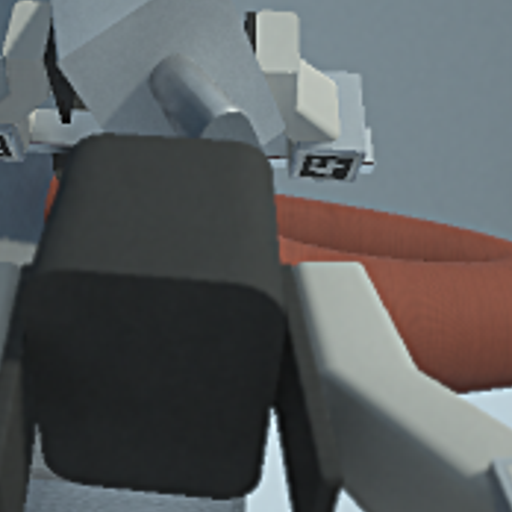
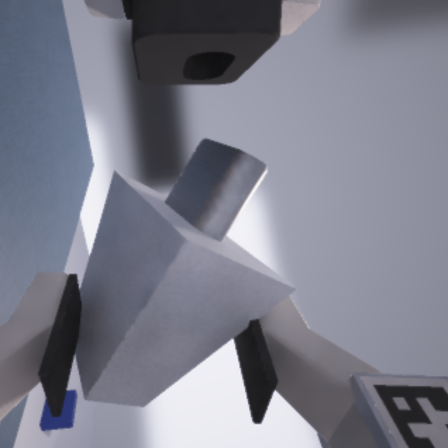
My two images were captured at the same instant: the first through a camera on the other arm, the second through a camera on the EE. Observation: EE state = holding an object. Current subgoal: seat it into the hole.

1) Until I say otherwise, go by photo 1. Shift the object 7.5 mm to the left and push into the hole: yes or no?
No. Tilt the object's tail end 29 degrees to the right, pivoting on its tip. Twist it 26 degrees anticlockwise, as seen from its tail end. Then make that move, and push it straight in.
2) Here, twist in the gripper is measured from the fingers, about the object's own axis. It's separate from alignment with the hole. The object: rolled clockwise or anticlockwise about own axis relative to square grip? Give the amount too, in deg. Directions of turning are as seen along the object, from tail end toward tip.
26 degrees clockwise
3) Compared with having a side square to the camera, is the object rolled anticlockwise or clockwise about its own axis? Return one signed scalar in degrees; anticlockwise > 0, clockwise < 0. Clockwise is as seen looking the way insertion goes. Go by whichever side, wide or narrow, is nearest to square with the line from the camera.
10
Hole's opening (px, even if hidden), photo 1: (188, 238)
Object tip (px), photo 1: (237, 158)
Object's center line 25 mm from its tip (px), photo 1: (176, 89)
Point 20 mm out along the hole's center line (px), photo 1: (194, 158)
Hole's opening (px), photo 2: (205, 67)
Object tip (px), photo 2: (233, 151)
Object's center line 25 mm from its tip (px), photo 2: (183, 233)
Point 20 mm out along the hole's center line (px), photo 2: (203, 148)
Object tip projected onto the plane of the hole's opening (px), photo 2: (236, 67)
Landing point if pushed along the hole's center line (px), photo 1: (238, 241)
